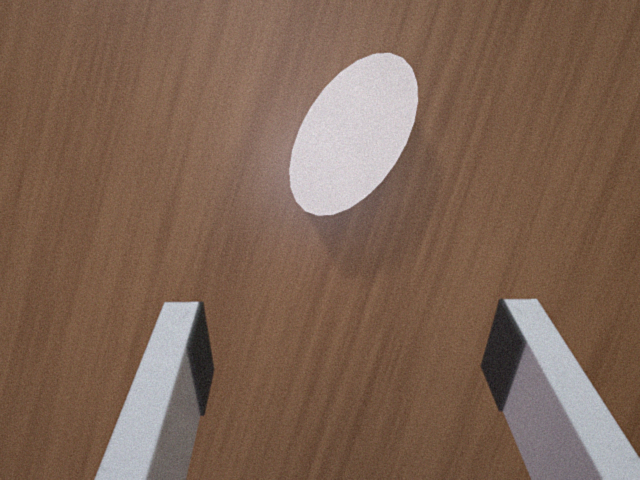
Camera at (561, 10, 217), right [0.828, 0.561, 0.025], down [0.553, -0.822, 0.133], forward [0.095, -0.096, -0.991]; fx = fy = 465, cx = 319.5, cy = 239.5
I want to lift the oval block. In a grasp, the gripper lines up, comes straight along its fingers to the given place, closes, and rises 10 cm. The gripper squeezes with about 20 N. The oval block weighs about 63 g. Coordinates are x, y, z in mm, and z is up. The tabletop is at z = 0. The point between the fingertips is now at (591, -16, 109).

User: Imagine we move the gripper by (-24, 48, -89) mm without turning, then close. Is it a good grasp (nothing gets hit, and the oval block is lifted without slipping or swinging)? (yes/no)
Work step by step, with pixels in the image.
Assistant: Open fingertips: (268, 141) and (430, 141)
Their height above the table: 20 mm
Way in: clear.
The fingers overlap it by 20 mm from their tips.
Width at the pads: 48 mm
Once gripped, the pads press on it about 5° from head-on.
Weight: about 63 g
Center of mass: (349, 139)
The pads can hold that.
Answer: yes
